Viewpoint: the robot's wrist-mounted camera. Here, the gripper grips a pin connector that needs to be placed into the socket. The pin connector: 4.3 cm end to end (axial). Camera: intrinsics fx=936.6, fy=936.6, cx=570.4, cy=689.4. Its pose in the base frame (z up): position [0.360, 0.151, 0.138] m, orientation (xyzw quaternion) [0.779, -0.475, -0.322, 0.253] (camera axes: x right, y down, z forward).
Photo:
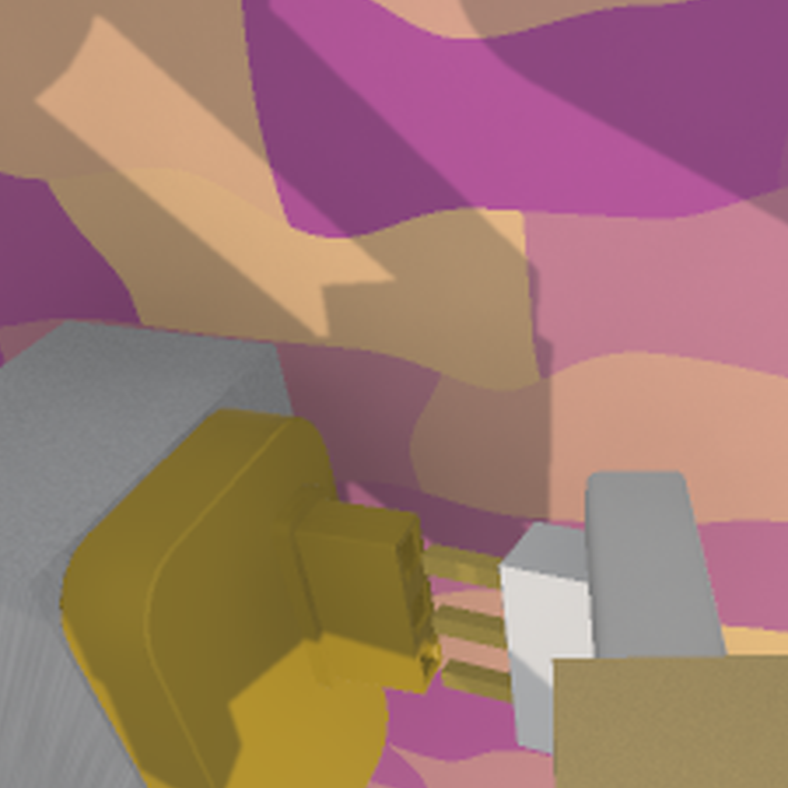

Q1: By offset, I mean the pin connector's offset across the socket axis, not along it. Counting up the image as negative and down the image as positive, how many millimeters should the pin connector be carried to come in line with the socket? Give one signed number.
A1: -1.1 mm
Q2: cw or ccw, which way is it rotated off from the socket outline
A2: cw
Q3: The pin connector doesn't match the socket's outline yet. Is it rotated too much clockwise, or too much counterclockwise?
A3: It's rotated too much clockwise.
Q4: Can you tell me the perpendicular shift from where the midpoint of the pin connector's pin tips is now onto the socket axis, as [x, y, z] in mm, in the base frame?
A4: [0.1, 0.1, -1.5]
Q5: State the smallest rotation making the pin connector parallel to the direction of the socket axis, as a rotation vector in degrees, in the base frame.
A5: [7, 3, -3]
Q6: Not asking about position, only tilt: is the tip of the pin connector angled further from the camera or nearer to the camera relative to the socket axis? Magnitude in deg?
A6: 7.1° further
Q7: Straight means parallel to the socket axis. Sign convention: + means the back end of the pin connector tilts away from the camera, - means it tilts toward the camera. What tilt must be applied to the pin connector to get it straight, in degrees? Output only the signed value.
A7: +7.1
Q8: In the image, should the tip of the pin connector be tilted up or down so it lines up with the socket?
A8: down
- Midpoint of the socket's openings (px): (421, 609)
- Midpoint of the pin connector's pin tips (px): (437, 618)
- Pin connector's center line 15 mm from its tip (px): (517, 636)
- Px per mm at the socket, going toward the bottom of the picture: 5.8
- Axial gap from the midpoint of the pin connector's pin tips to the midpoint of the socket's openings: 3.6 mm
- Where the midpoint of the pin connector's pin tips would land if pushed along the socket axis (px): (418, 615)
